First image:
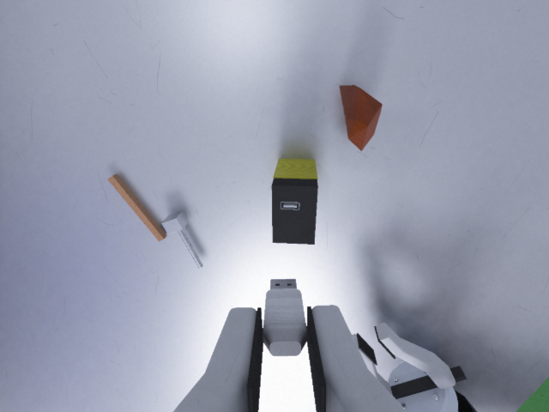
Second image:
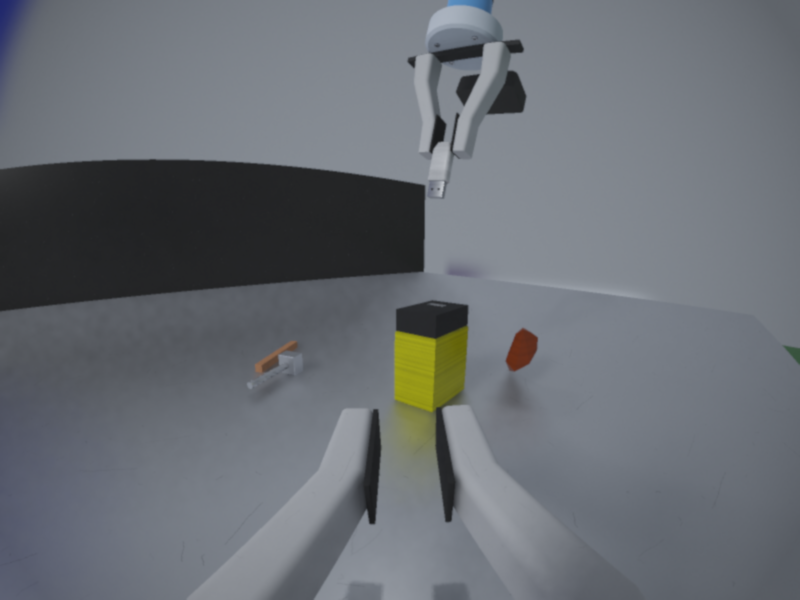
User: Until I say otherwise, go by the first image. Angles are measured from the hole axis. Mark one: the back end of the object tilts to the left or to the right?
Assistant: right
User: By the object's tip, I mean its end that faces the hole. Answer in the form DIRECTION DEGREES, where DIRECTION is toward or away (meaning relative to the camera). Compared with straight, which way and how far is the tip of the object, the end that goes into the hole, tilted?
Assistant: away 11
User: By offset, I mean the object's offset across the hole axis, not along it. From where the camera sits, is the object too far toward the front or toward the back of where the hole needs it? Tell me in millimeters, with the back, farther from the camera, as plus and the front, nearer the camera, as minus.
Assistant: +4.3 mm
